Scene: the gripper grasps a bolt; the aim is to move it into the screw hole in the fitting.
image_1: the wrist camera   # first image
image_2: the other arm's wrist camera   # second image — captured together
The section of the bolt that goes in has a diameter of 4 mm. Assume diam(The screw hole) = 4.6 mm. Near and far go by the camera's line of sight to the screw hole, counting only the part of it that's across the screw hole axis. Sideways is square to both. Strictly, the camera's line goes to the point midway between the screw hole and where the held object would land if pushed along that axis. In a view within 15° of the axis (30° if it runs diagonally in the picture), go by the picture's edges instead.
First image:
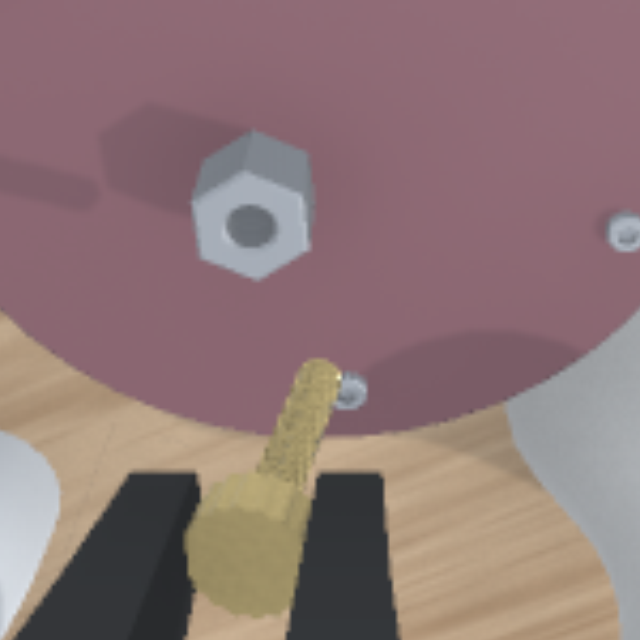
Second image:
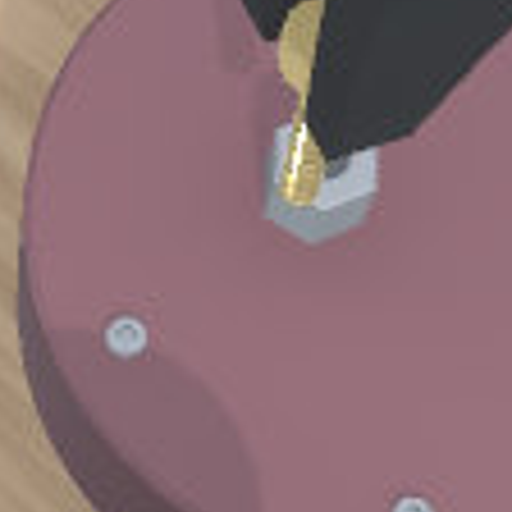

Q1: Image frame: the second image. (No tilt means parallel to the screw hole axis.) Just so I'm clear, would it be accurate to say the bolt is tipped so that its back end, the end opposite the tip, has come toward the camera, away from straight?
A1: No
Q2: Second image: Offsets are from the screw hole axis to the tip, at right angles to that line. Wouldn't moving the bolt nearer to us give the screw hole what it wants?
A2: No
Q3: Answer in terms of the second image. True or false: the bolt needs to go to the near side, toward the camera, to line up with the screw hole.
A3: False
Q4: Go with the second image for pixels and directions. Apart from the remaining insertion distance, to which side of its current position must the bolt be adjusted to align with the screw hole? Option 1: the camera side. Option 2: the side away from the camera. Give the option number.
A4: 2
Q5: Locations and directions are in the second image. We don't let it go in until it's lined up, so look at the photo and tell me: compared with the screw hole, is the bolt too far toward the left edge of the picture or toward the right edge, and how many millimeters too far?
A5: Toward the left edge, 1.5 mm
